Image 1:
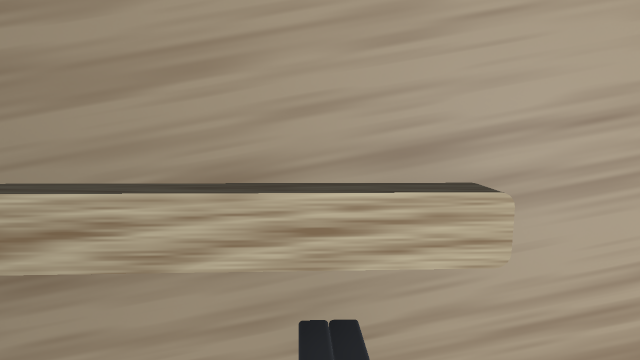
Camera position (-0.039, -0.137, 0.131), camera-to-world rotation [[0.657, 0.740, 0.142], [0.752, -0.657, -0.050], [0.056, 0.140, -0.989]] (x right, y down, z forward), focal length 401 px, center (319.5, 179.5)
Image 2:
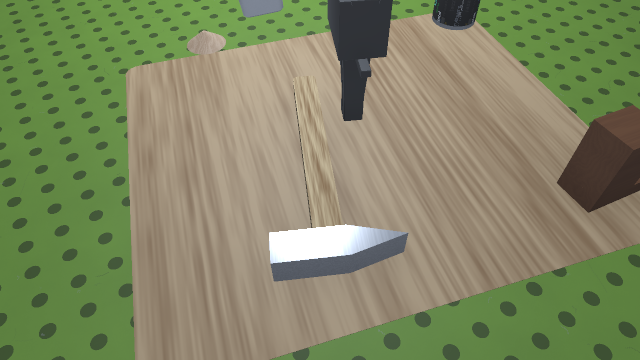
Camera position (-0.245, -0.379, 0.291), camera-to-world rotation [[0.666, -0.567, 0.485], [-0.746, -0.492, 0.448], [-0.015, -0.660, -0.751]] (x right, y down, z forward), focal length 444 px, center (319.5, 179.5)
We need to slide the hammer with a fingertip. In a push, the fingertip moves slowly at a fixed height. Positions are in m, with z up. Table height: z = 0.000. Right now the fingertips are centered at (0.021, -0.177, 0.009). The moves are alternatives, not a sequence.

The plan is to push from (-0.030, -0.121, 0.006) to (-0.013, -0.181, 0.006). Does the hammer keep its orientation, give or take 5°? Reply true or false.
false

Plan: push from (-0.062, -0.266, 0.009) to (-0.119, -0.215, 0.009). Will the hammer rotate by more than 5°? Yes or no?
Yes

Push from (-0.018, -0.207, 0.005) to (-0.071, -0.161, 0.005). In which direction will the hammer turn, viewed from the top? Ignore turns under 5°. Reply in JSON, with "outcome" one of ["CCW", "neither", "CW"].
{"outcome": "CCW"}

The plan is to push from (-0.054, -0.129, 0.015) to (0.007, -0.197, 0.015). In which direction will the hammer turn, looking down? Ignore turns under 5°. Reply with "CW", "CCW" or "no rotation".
CW

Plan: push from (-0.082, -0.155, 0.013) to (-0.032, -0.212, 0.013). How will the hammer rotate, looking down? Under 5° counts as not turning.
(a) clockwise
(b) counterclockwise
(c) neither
a

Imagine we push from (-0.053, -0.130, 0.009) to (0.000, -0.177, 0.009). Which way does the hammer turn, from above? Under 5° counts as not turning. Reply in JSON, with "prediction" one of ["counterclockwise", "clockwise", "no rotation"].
{"prediction": "clockwise"}

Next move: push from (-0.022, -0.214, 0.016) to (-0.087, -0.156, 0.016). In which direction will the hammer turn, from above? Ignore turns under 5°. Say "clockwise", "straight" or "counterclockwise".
counterclockwise

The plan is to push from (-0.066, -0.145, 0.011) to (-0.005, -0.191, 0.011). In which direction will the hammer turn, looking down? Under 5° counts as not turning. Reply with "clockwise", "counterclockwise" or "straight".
clockwise
